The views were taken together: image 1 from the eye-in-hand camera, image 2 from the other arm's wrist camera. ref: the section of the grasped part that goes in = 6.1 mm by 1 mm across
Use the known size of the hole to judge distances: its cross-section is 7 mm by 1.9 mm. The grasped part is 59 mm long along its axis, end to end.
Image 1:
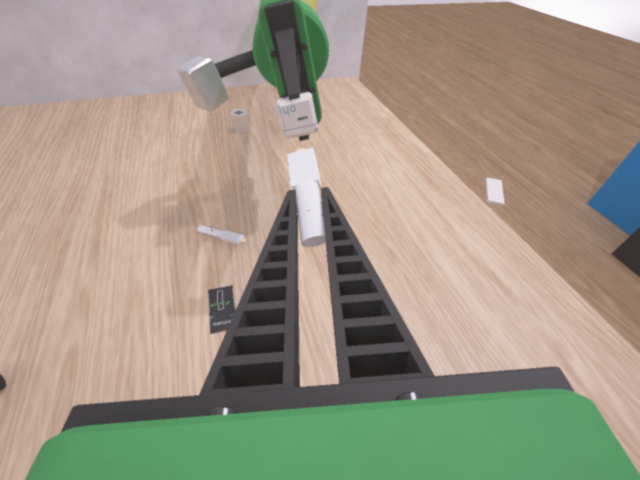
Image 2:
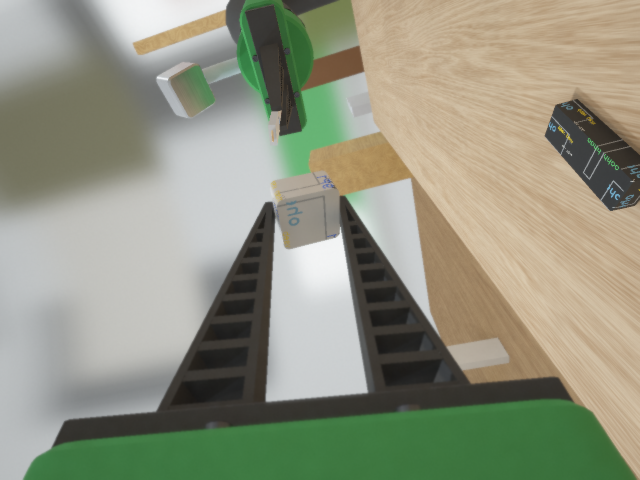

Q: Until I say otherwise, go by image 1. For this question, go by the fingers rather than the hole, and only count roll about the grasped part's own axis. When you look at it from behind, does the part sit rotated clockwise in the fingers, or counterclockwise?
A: counterclockwise
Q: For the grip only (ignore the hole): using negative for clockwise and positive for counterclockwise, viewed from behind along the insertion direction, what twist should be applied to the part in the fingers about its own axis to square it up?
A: -9.3°
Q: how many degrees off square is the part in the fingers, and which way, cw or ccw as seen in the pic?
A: 9.3° ccw
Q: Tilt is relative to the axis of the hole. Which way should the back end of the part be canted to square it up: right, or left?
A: It should be canted left.
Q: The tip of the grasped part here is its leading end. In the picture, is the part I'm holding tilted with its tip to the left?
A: Yes
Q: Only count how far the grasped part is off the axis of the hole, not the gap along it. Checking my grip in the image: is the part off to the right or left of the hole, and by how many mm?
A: Left, 1.6 mm
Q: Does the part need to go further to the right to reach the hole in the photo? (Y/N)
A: Y
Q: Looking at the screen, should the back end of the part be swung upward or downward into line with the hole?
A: upward
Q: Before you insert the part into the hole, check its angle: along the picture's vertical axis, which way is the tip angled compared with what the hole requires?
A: Up
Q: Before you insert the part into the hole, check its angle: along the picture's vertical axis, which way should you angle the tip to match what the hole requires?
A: Down
